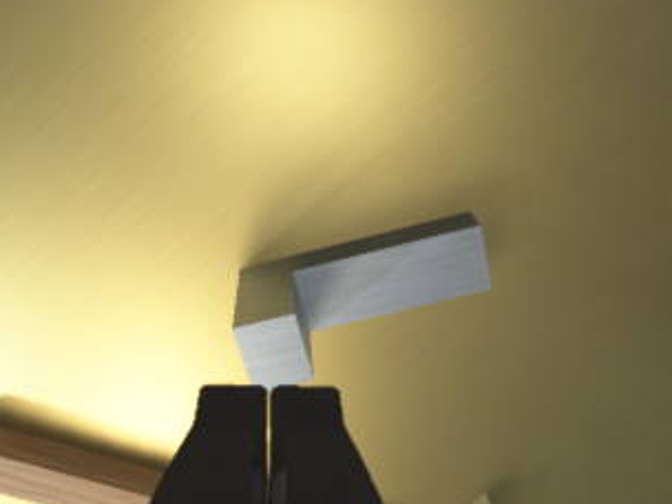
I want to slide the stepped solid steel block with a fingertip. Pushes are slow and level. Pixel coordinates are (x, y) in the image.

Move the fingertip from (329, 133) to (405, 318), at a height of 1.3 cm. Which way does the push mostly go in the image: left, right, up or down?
down

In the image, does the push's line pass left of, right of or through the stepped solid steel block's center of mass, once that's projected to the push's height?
Right of it

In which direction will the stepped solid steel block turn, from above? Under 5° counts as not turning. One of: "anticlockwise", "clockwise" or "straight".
clockwise
